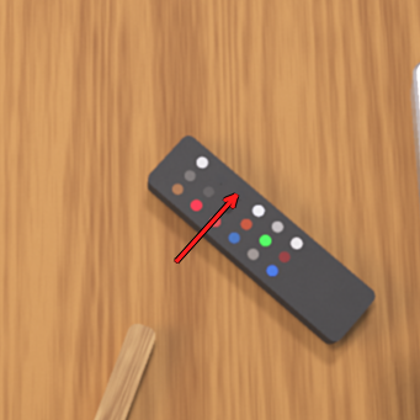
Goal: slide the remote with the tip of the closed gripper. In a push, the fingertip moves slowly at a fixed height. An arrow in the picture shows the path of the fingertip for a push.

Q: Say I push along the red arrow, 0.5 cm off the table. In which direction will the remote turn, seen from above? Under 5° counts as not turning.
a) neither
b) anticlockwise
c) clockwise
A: c
